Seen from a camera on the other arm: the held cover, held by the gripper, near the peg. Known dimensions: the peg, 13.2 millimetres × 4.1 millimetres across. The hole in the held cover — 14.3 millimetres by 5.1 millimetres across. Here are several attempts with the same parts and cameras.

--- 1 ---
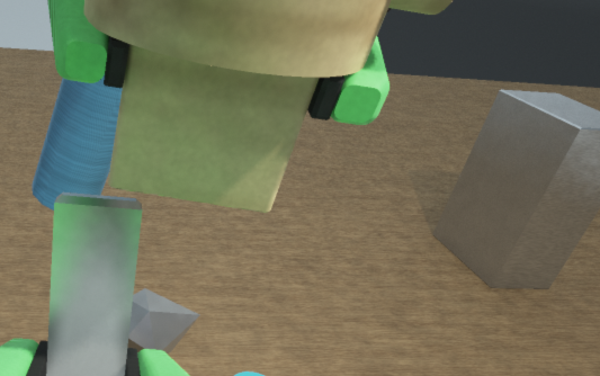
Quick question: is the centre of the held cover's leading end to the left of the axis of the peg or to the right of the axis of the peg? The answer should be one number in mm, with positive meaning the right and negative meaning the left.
12.4
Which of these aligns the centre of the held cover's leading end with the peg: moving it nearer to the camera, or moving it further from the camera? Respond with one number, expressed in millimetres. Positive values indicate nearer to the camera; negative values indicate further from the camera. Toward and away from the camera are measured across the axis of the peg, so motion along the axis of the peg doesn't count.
-8.5
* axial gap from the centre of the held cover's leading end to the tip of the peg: 5.3 mm

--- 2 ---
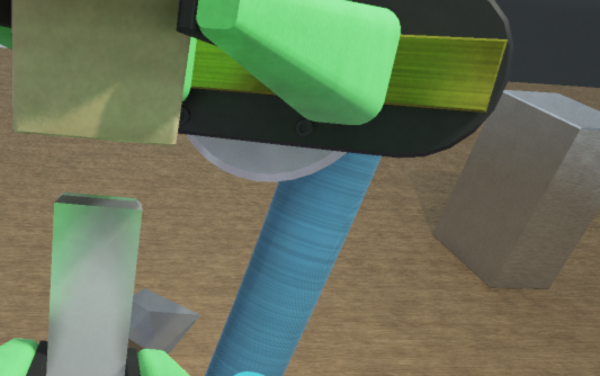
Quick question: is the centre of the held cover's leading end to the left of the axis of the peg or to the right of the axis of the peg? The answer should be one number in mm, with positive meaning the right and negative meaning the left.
-1.2
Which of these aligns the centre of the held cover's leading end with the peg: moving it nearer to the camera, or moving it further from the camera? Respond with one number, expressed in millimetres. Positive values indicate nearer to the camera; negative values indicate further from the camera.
-5.4
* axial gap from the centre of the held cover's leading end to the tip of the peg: 10.6 mm
